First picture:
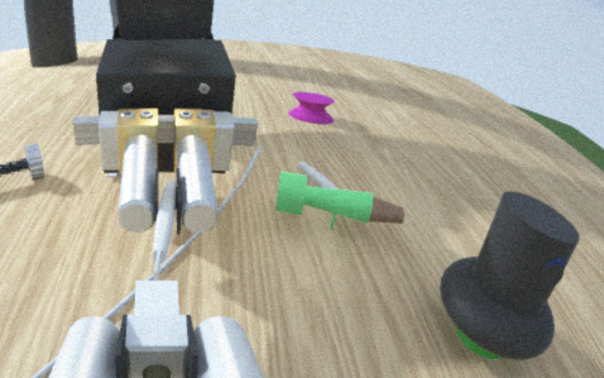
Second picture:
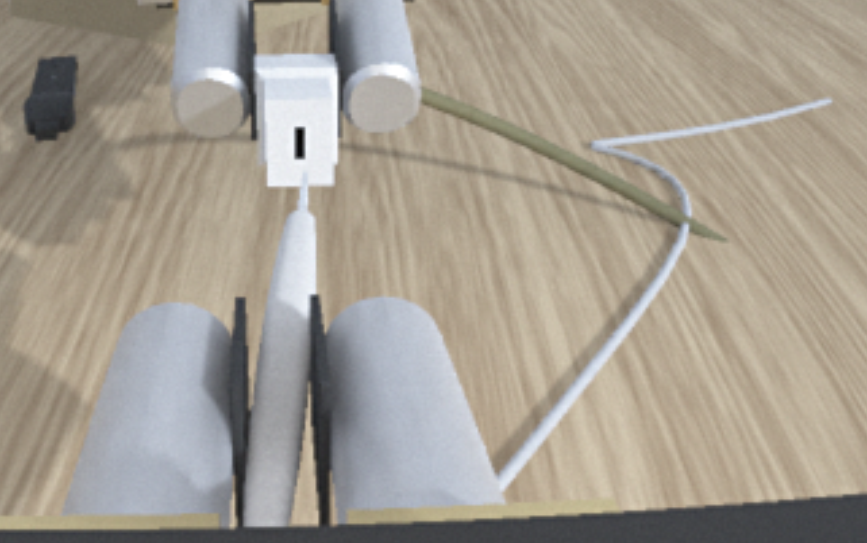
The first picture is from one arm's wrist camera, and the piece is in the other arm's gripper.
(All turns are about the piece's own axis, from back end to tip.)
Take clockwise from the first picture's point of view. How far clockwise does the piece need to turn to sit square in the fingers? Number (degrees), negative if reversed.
2
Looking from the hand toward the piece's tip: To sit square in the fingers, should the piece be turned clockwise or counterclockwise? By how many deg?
Counterclockwise, 2°
